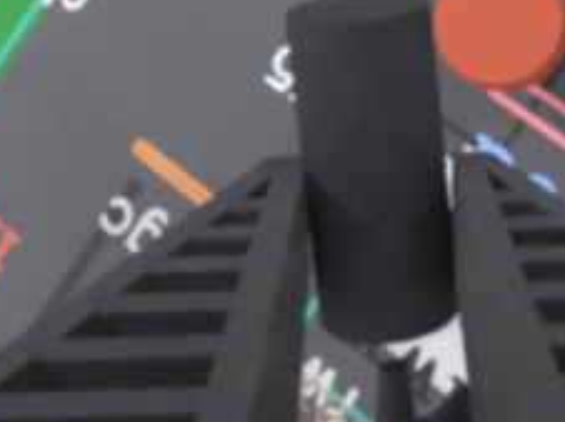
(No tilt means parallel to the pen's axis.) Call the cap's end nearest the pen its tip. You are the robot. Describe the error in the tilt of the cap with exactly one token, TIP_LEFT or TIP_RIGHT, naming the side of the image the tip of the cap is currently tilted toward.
TIP_RIGHT
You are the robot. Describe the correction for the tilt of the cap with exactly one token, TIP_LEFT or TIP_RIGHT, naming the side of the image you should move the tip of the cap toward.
TIP_LEFT
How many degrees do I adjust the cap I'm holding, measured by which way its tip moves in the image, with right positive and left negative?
-2°
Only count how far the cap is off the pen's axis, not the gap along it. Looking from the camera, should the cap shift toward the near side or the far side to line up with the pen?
Far side
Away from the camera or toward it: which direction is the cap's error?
Toward the camera.
